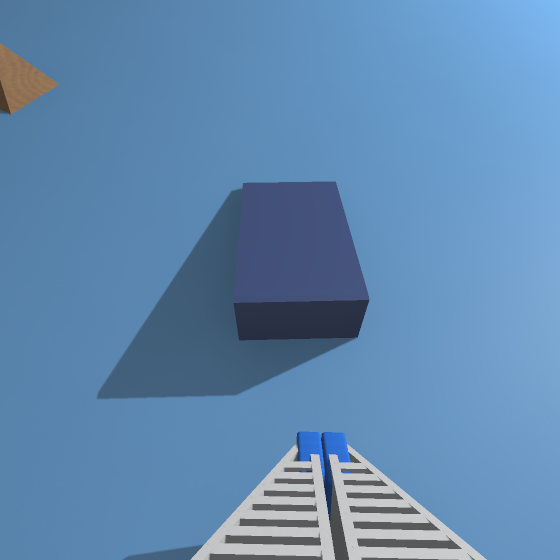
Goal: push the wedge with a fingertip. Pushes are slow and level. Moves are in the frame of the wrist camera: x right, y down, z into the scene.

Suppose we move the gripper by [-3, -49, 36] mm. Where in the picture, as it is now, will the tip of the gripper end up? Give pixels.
[300, 267]

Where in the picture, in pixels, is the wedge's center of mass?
[295, 260]

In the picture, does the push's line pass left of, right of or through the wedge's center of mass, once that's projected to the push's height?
Through it

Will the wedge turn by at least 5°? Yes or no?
No

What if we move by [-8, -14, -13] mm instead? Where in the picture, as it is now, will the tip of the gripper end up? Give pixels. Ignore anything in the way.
[290, 422]

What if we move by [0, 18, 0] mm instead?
[319, 533]

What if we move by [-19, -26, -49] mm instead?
[211, 416]
